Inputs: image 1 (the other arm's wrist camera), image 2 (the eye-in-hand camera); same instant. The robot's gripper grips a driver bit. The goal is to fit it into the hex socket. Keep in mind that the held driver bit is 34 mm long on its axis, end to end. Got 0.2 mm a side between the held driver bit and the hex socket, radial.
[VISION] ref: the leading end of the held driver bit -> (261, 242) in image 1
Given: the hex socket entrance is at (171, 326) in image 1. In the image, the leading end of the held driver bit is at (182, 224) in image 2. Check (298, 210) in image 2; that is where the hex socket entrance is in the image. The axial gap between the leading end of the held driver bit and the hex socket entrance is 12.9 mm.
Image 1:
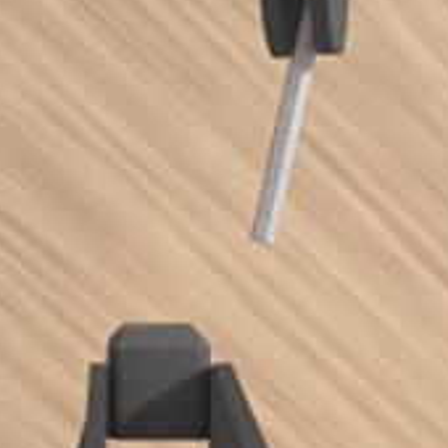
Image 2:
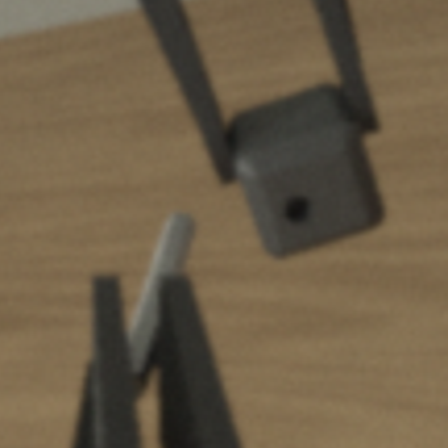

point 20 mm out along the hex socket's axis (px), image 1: (173, 192)
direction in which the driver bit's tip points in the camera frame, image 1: [-0.20, 0.97, 0.14]
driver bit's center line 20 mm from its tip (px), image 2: (153, 312)
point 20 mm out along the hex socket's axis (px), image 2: (321, 288)
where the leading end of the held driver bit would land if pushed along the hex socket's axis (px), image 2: (175, 177)
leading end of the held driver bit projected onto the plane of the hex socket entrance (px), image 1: (260, 333)
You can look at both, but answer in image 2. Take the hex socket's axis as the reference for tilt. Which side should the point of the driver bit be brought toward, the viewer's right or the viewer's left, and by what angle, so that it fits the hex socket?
The viewer's left, 11°
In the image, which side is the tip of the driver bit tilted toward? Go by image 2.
Right
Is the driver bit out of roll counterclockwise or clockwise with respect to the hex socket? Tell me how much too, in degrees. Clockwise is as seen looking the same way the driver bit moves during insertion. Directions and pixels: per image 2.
Can't tell exactly from this view: somewhere between 40° clockwise and 4° clockwise. I'd look again from closer, or from another side.
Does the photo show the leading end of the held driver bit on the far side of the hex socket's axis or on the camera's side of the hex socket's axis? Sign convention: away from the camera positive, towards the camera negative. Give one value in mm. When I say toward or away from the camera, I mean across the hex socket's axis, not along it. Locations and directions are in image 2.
-7
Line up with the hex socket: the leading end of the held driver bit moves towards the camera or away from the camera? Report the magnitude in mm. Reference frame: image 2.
7 mm away
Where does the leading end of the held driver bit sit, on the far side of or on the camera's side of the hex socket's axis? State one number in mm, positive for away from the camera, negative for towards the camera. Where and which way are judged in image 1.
-8
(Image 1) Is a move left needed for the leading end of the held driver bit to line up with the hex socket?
yes
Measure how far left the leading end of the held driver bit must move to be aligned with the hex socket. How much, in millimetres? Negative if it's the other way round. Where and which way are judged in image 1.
13
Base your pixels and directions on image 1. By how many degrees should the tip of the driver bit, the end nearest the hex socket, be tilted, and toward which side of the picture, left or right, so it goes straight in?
11° to the right
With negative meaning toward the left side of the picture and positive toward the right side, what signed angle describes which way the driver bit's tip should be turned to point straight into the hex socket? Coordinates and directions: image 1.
+11°
